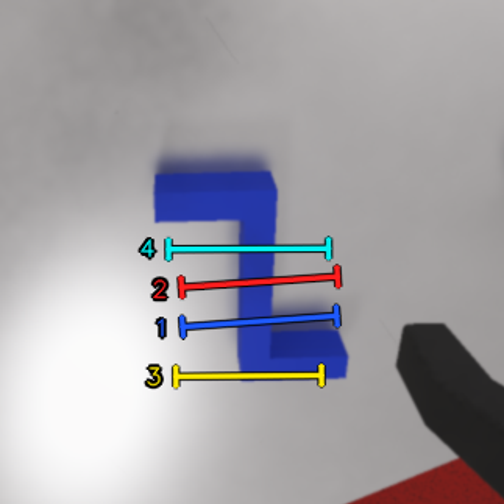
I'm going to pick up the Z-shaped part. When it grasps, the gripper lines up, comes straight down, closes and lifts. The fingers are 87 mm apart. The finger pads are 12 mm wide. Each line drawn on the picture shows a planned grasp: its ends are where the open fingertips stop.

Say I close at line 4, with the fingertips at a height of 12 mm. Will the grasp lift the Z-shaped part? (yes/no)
yes
